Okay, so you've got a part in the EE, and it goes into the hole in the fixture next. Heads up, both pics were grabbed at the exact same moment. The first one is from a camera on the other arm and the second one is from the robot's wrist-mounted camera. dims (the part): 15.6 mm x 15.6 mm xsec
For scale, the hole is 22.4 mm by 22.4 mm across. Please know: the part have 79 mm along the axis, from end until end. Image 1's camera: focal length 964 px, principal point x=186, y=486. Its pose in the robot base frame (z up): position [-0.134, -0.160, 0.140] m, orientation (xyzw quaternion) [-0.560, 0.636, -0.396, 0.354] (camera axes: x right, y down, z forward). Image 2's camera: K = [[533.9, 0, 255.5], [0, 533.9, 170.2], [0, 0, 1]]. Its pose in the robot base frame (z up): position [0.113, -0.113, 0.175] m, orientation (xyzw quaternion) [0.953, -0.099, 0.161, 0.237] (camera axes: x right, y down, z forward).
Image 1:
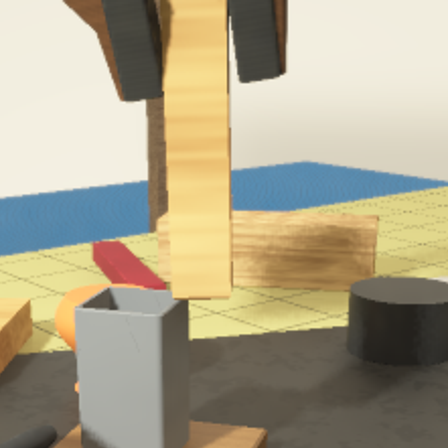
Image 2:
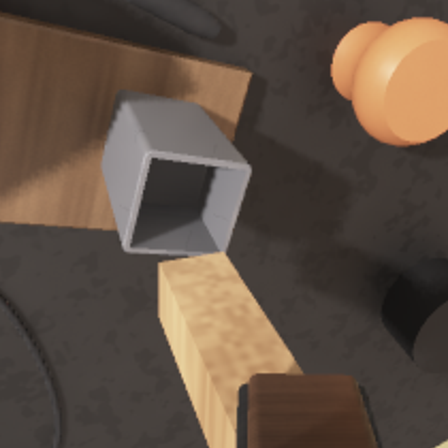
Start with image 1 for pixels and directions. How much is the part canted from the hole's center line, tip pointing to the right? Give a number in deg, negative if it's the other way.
1.6
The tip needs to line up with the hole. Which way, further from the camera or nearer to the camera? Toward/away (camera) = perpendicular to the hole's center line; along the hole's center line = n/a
further
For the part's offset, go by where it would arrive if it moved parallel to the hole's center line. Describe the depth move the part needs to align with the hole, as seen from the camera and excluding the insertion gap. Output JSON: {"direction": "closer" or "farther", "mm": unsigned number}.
{"direction": "farther", "mm": 1.5}
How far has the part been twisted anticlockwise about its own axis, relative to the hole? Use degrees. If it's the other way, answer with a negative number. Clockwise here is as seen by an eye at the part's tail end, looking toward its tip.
13.1
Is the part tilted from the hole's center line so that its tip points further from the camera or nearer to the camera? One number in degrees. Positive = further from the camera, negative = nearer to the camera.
-2.3
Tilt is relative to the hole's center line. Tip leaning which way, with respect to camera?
Toward the camera.
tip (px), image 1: x=203, y=293
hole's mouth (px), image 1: x=132, y=299
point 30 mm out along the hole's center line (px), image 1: x=129, y=186
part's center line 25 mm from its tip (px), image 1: x=200, y=199
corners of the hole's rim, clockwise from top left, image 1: x=78, y=307, x=109, y=287, x=183, y=292, x=157, y=313
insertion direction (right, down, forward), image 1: [0.01, 0.90, 0.44]
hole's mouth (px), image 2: x=188, y=208
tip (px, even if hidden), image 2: x=190, y=282
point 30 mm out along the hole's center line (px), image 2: x=229, y=288
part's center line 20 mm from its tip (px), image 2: x=217, y=336
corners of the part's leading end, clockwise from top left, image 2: x=161, y=263, x=219, y=253, x=217, y=301, x=162, y=312
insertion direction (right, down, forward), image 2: [-0.35, -0.42, 0.84]
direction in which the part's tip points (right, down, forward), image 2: [-0.39, -0.39, 0.84]
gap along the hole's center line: 1.8 mm
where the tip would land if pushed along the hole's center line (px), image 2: x=188, y=278
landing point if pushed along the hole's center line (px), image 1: x=203, y=300
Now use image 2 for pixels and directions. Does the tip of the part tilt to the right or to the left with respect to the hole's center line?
left
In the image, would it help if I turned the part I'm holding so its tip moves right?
Yes
